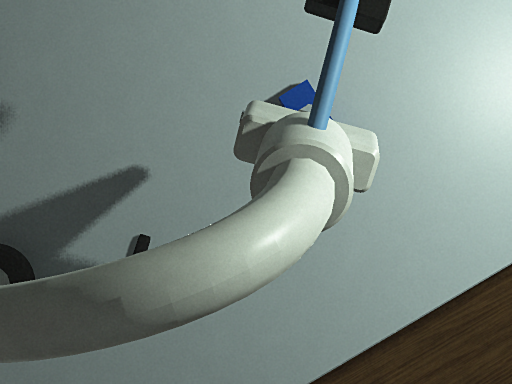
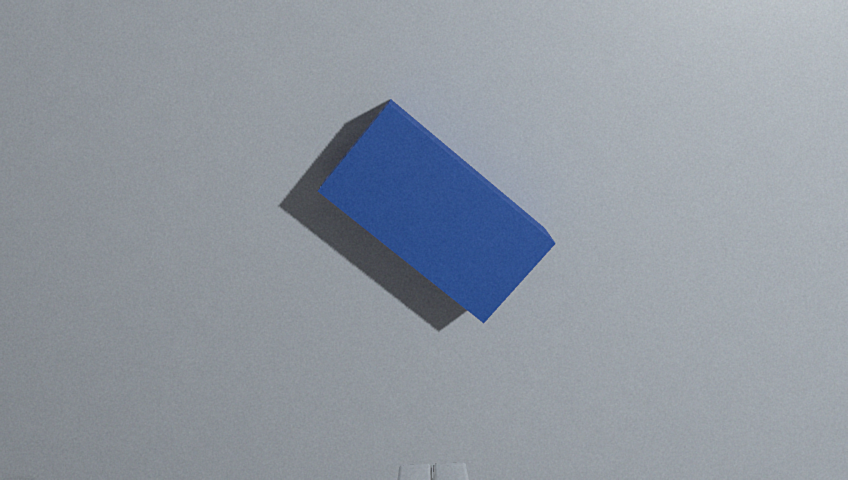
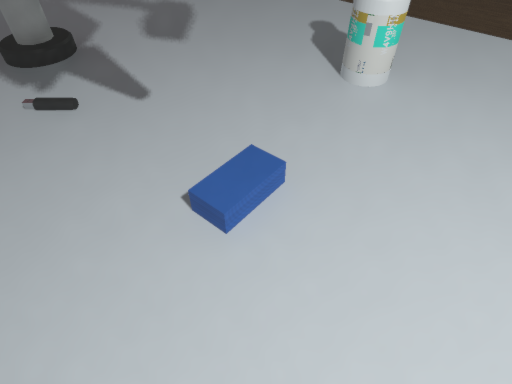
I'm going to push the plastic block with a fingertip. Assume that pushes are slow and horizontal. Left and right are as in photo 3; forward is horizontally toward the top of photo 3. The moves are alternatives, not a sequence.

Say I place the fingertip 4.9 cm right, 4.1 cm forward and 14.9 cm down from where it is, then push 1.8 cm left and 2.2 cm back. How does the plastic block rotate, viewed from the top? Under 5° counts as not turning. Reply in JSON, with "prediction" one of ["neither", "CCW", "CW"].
{"prediction": "neither"}

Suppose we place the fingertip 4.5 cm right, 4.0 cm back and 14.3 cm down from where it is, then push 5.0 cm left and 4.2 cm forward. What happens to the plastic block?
It slides, and turns clockwise by about 50° (seen from above).

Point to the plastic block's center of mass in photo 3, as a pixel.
(239, 185)
